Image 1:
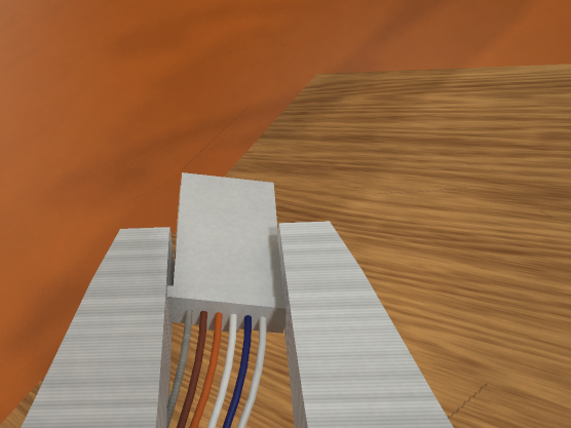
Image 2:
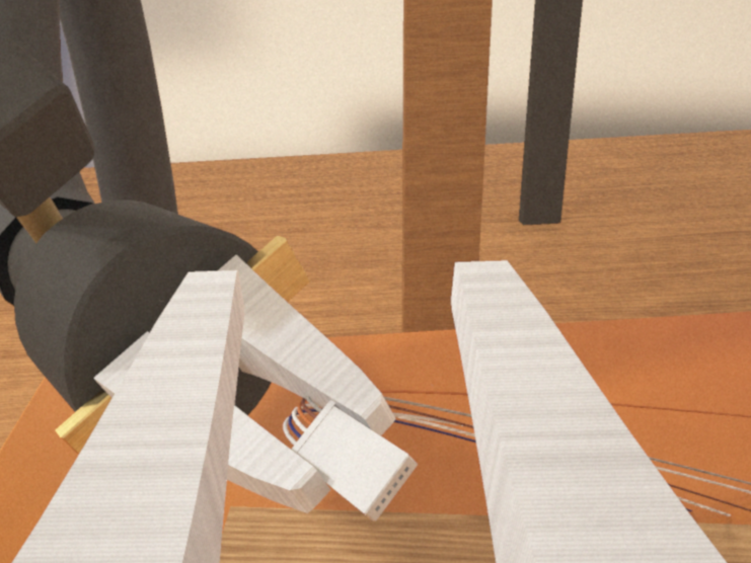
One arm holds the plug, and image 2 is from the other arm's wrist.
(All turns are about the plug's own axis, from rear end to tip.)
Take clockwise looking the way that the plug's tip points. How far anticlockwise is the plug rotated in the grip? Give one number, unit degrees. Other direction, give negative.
-9.5
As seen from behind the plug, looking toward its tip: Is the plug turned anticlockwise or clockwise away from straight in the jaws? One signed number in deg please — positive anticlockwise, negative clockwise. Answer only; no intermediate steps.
-9.5
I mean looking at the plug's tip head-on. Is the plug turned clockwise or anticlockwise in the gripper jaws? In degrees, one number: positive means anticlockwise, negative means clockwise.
9.5
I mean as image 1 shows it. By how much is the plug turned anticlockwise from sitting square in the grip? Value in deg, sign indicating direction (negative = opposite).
-9.5
